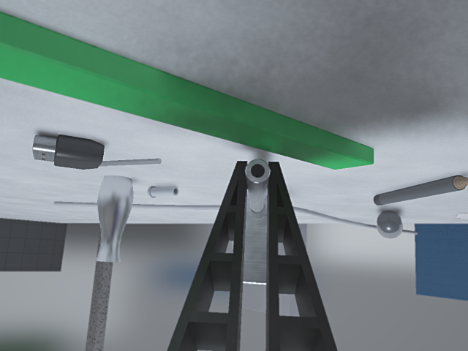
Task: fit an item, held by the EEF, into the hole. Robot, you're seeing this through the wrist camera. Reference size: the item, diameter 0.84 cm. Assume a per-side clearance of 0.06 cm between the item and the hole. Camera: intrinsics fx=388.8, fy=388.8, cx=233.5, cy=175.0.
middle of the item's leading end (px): (256, 205)
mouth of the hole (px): (257, 206)
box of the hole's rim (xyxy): [250, 199, 264, 213]
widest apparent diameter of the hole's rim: 14 px
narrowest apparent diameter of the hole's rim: 14 px
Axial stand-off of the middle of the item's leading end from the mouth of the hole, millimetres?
Can't tell exactly when looking along the axis: probably 6 to 33 mm. A look from the side would help.
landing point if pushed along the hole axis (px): (259, 209)
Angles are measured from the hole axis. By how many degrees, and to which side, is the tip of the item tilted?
4° to the left
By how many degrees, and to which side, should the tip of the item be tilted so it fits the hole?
4° to the right
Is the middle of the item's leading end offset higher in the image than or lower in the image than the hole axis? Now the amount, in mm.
2 mm lower
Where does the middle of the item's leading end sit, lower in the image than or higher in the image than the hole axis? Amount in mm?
2 mm lower
